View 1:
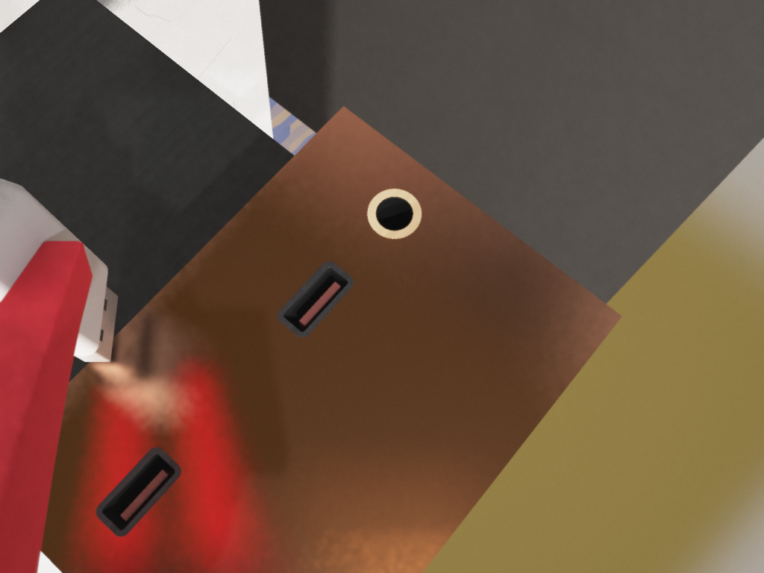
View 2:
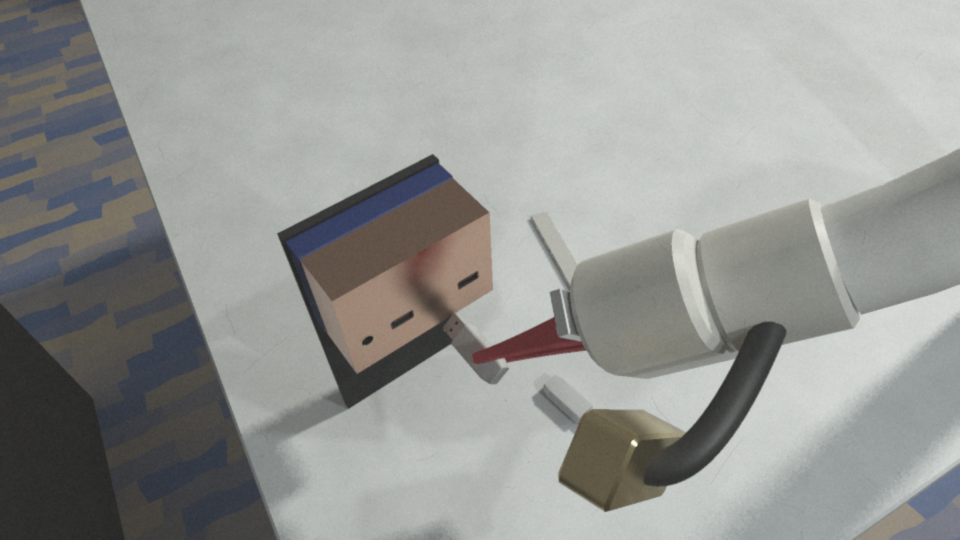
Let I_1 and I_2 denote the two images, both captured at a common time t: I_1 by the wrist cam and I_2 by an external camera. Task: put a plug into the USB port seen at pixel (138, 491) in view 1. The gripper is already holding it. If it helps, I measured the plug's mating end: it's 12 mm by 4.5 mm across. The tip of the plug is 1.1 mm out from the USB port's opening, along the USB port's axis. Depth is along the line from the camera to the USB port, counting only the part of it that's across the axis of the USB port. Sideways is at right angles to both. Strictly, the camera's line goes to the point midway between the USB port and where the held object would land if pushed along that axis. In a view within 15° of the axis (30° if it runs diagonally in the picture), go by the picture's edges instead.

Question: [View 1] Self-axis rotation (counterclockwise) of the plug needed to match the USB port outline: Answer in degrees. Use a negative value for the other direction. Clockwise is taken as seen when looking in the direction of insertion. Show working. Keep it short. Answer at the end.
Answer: Across its tip, its midline runs from (97, 362) to (106, 295)
Matched to the USB port, that would run from (76, 354) to (127, 303)
So it's rolled about 40° counterclockwise
Answer: -40
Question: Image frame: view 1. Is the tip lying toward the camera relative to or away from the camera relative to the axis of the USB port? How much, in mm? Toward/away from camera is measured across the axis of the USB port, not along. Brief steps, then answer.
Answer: View 1: tip at (102, 328), USB port at (138, 491)
View 2: tip at (450, 320), USB port at (468, 280)
Let g be the gap along the axis, d the offset away from view 1's camera, and s the offset downward in view 1
s ≈ -21.6 mm
In view 1 it looks 12.2 mm out along the axis: 0.31 g + 0.92 d + 0.25 s = 12.2
In view 2 it looks 9.7 mm out along the axis: 0.85 g + 0.53 d + 0.05 s = 9.7
Solving: g = 1.0 mm, d = 18.8 mm
Answer: Away, 18.8 mm
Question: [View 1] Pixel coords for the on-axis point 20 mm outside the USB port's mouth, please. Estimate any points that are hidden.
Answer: (92, 484)
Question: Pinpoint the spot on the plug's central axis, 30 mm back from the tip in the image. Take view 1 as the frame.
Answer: (19, 270)
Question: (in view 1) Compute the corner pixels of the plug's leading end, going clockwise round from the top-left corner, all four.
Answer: (93, 295), (118, 295), (110, 362), (84, 362)
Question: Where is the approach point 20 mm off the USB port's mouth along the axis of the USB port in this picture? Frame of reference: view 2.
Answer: (489, 303)
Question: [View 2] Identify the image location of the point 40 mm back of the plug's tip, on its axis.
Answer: (492, 368)
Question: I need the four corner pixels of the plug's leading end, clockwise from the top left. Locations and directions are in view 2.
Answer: (454, 312), (458, 313), (446, 328), (442, 328)
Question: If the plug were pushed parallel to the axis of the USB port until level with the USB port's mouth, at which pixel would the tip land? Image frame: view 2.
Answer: (449, 319)
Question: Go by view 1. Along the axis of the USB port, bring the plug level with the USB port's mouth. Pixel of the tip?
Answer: (104, 330)
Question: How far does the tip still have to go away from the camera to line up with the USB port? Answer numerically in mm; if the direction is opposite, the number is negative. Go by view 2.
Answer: -17.5
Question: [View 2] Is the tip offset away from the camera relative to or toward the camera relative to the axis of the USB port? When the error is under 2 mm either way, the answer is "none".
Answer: Away
